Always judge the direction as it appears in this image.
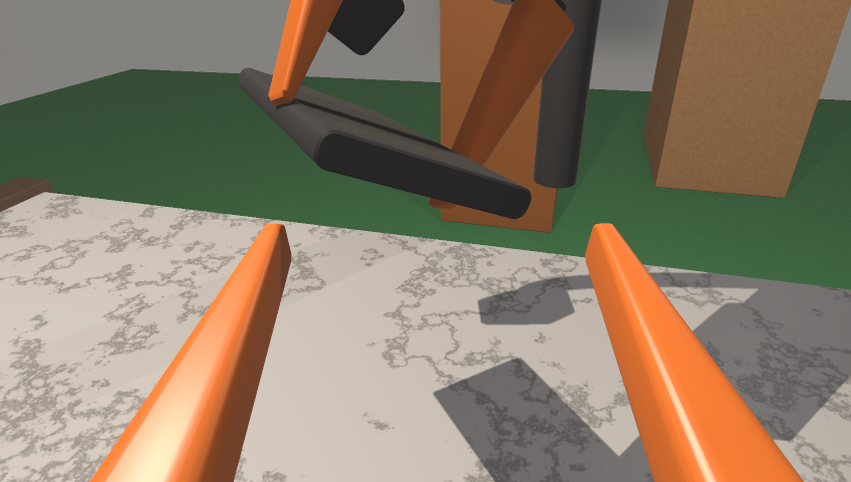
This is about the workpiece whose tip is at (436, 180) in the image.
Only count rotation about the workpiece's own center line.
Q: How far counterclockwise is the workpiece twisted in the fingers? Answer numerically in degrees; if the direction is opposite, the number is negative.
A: 16
